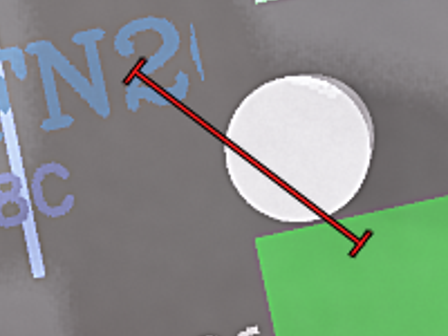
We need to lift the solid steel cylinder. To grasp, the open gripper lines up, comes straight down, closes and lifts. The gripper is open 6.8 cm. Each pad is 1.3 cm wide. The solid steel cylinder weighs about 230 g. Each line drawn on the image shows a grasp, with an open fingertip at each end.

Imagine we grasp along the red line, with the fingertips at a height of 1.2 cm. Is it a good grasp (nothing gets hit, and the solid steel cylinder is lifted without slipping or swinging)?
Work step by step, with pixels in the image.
Open fingertips: (134, 71) and (360, 243)
Way in: clear.
The fingers overlap it by 2.6 cm from their tips.
Width at the pads: 3.0 cm
Once gripped, the pads press on it head-on.
Weight: about 230 g
Center of mass: (305, 142), 1.2 cm horizontally from the middle of where it's gripped
The pads can hold that.
Answer: Yes.
